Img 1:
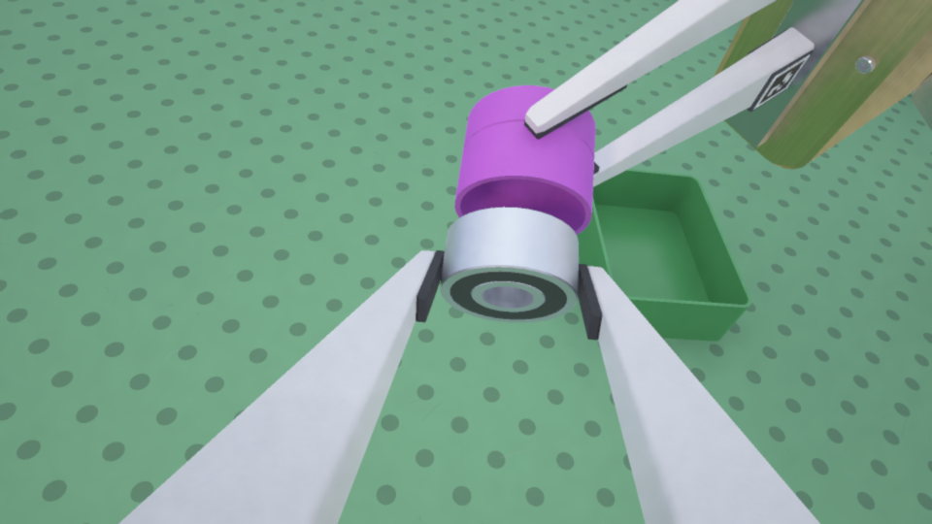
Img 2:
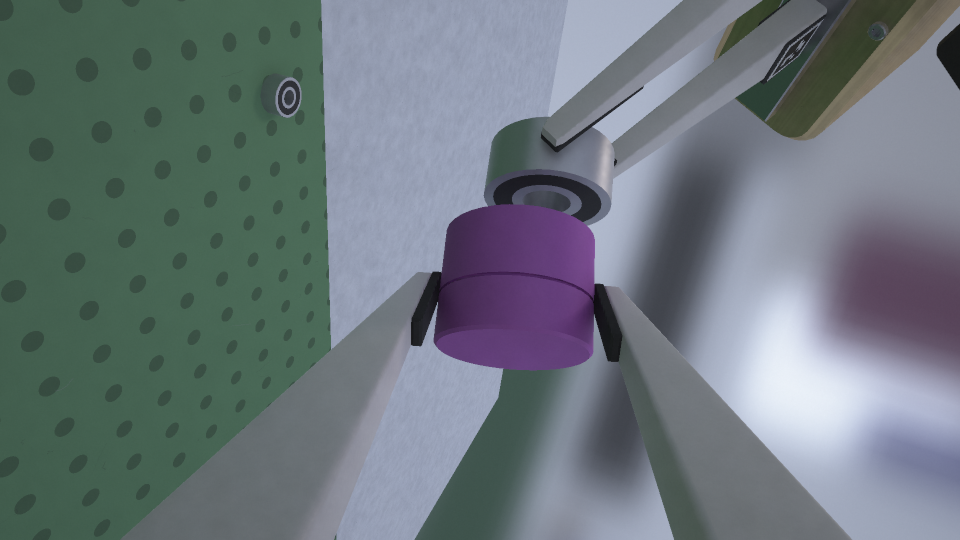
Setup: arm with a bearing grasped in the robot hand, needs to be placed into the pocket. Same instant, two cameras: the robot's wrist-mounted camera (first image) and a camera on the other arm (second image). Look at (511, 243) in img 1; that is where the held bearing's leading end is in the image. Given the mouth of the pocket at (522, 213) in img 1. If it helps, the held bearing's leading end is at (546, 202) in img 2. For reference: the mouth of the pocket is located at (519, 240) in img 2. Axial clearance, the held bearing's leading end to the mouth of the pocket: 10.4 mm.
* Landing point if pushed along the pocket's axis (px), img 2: (544, 245)
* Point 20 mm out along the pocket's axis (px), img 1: (513, 295)
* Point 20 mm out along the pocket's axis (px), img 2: (525, 159)

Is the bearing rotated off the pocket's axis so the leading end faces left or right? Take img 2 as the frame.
Left

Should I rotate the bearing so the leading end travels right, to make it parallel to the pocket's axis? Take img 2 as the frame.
Yes
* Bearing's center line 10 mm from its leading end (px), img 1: (508, 286)
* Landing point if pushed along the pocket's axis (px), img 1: (516, 200)
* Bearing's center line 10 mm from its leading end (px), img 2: (550, 162)

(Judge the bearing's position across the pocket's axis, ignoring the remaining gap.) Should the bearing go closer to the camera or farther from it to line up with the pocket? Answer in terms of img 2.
Closer
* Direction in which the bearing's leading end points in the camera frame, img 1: [0.10, -0.89, 0.45]

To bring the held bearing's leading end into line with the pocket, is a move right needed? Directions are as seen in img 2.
No

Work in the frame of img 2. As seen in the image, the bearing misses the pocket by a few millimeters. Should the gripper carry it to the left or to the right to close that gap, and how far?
To the left, 5.2 mm
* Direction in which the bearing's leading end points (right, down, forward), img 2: [-0.14, 0.93, -0.35]

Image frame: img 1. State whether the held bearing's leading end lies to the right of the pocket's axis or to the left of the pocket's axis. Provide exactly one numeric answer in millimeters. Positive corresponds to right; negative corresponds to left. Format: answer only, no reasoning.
-1.5

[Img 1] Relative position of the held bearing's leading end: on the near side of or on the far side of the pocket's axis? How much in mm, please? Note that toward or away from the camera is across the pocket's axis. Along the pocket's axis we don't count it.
5.3 mm to the near side

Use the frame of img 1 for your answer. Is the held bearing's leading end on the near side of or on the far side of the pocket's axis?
Near side
